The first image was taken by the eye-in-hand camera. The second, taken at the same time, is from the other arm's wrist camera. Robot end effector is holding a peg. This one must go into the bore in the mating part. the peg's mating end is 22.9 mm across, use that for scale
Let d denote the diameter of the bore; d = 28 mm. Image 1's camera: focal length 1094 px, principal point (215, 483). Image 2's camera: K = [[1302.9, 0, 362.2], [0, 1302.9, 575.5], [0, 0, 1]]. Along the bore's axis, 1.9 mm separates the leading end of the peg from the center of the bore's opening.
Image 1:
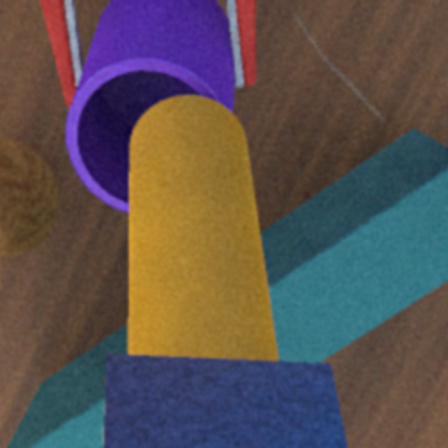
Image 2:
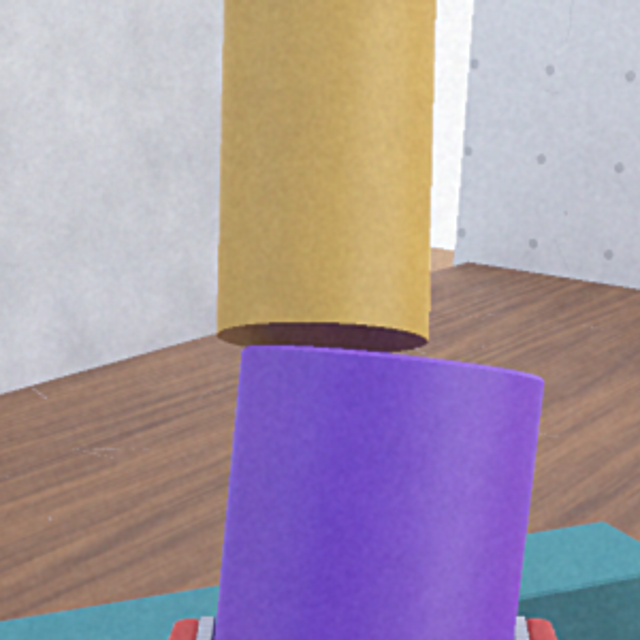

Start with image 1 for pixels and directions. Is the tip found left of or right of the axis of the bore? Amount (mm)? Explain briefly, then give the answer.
Tip at (188, 151), bore at (148, 141)
Gap along the axis ≈ 1.9 mm
Pushed straight in, it lands at (189, 146)
Its miss has a component of 41.0 px right
Scale that way ≈ 5.13 px/mm
Offset = 41.0 / 5.13 = 8.0 mm
=> Right, 8.0 mm
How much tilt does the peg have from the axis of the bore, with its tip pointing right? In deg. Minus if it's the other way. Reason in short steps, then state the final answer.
Tip at (188, 151)
50 mm back along its center line: (199, 303)
If it were straight, that would be at (172, 285)
The difference has a component of 30.0 px right
At about 6.21 px/mm, that's 30.0 / 6.21 = 4.8 mm
Its rear end leans asin(4.8 / 50) = 6° that way, so its tip points left
=> -6
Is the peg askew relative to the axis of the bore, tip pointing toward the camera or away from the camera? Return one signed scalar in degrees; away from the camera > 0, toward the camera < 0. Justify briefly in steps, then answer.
Tip at (188, 151)
50 mm back along its center line: (199, 303)
If it were straight, that would be at (172, 285)
The difference has a component of 13.6 px away from the camera
At about 5.35 px/mm, that's 13.6 / 5.35 = 2.5 mm
Its rear end leans asin(2.5 / 50) = 3° that way, so its tip points toward the camera
=> -3
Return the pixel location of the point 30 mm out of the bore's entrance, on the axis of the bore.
(134, 214)
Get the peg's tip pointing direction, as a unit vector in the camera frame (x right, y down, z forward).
[-0.05, -0.71, 0.70]
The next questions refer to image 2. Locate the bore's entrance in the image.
(393, 364)
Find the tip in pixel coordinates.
(322, 339)
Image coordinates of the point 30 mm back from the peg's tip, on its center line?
(329, 58)
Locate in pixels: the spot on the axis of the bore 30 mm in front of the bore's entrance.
(423, 75)
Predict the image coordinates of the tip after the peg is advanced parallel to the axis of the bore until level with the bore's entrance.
(320, 357)
